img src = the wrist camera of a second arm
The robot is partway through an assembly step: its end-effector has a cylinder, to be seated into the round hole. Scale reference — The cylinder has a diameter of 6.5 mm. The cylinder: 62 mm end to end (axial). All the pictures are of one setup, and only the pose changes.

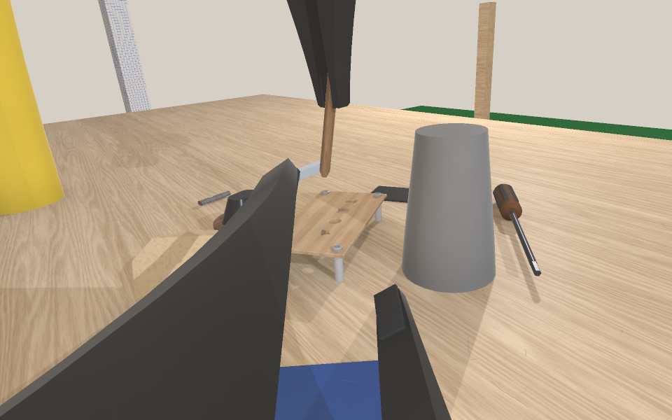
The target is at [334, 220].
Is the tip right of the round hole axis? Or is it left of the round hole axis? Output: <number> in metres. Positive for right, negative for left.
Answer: -0.004

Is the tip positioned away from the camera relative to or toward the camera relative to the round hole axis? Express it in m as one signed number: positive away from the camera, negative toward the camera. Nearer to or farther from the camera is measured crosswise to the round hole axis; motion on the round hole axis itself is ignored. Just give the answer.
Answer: -0.003

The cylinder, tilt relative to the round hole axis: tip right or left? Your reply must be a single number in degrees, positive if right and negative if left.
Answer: -10

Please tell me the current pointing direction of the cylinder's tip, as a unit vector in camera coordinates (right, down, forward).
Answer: [-0.09, 0.95, 0.29]

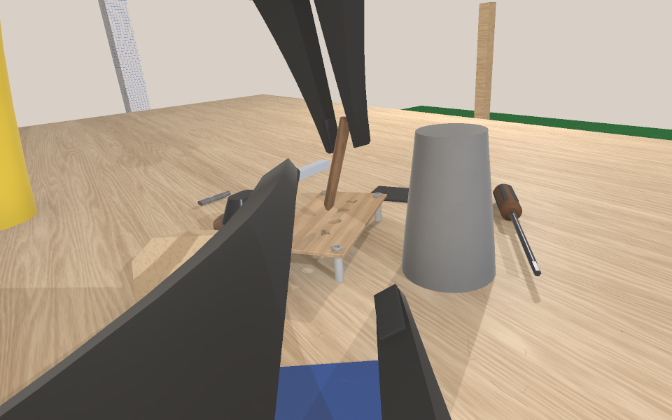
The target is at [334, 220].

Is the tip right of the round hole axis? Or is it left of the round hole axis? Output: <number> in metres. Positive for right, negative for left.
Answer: -0.003

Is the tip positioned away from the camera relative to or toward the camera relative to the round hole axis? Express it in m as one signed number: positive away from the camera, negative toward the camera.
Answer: -0.002

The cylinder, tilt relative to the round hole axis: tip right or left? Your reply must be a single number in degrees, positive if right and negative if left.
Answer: -13

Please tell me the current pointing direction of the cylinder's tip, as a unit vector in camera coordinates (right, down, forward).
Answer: [-0.16, 0.78, 0.60]

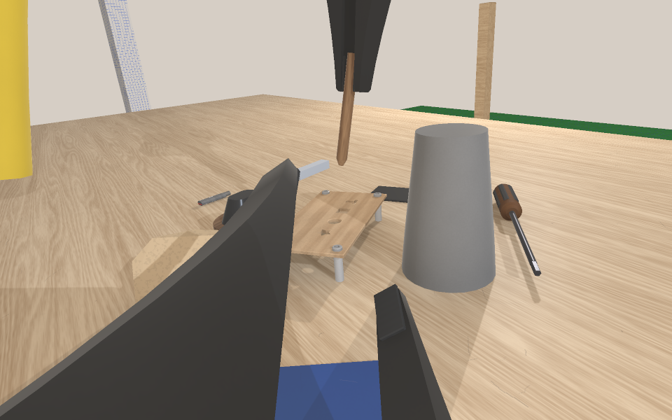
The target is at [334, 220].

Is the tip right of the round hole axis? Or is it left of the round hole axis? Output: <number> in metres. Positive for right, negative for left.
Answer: 0.007

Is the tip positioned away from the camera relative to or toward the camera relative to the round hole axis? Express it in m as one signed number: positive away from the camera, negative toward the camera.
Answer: -0.009

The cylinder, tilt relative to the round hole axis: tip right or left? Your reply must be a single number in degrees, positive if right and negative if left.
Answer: -10

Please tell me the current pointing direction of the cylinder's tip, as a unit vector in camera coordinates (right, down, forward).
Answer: [-0.10, 0.95, 0.31]

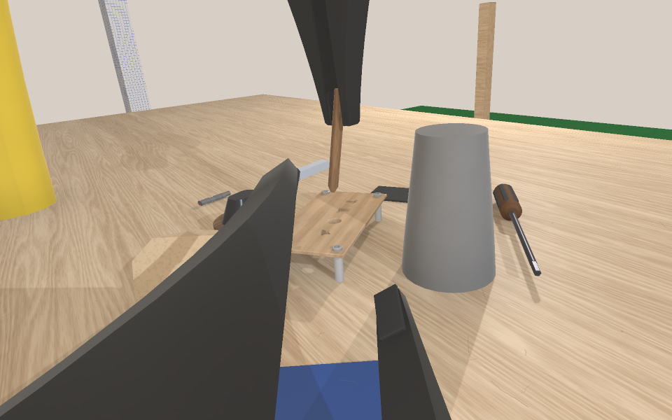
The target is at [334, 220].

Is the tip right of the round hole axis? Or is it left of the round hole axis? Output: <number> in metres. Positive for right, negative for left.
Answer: 0.000

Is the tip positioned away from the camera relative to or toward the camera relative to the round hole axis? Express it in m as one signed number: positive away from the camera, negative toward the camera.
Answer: -0.002

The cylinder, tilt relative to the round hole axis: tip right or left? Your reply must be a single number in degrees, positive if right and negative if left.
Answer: -8

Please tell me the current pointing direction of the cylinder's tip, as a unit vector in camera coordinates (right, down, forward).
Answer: [-0.07, 0.91, 0.42]

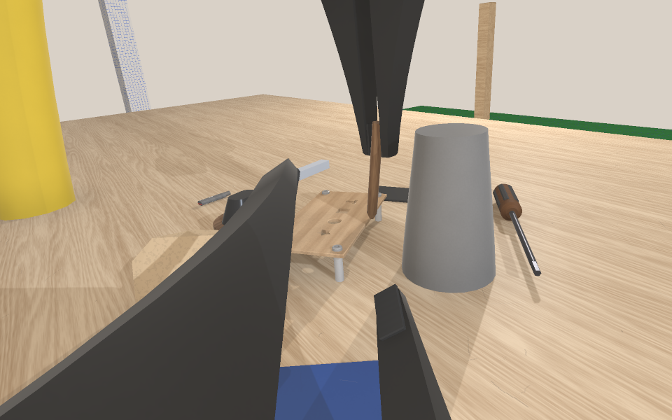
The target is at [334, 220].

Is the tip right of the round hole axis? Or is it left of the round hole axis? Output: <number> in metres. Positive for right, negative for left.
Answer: 0.024

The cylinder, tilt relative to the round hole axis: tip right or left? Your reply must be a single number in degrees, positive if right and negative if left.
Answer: -5

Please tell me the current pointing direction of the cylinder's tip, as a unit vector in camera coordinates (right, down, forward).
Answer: [-0.02, 0.89, 0.45]

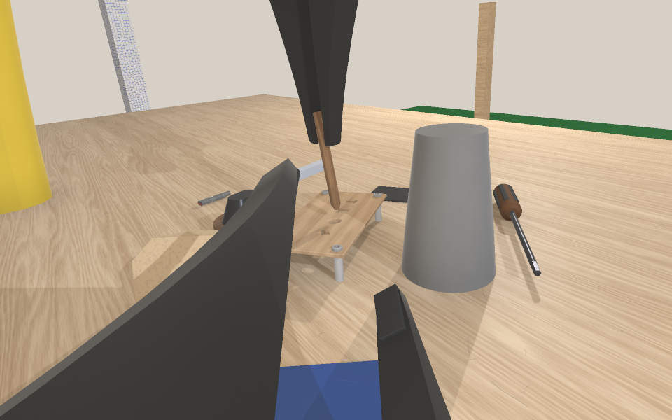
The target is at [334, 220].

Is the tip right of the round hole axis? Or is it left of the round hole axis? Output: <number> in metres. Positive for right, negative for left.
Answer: 0.002

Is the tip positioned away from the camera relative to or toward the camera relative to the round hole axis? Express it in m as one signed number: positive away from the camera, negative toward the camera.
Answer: 0.002

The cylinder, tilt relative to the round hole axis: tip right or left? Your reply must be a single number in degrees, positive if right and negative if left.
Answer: 6

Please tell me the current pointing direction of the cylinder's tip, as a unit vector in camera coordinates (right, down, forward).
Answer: [0.19, 0.96, 0.22]

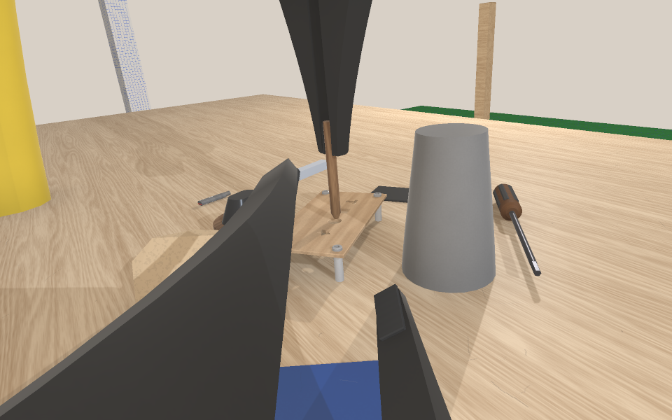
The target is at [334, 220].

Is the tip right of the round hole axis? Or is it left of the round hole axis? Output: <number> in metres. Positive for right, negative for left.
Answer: 0.001

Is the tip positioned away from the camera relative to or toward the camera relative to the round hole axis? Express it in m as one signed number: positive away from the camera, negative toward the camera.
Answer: 0.001

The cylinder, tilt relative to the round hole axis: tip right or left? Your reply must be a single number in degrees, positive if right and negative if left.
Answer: 0

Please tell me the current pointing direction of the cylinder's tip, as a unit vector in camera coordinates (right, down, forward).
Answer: [0.08, 0.94, 0.34]

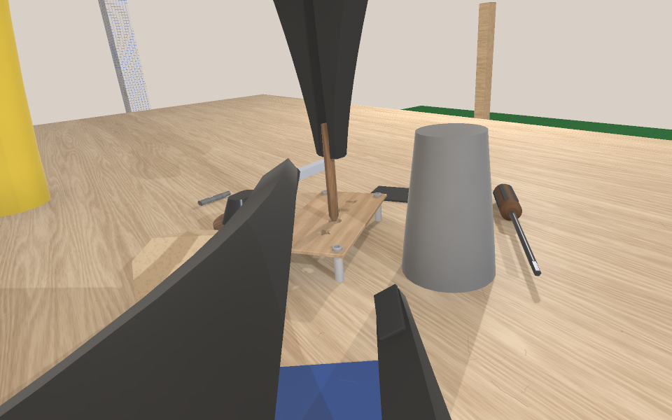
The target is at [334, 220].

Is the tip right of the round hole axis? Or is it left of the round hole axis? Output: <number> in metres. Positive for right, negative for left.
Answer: 0.000

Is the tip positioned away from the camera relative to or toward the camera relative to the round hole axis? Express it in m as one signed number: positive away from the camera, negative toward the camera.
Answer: 0.000

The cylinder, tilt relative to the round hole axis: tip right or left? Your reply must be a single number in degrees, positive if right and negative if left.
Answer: 0

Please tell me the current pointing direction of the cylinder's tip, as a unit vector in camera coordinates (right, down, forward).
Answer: [0.08, 0.93, 0.36]
